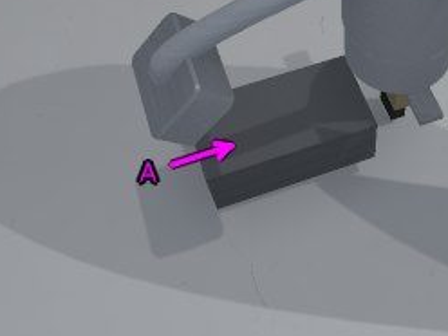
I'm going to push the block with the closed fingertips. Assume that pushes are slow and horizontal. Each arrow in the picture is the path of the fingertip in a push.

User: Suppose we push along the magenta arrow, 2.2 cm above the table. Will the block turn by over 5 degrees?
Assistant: No
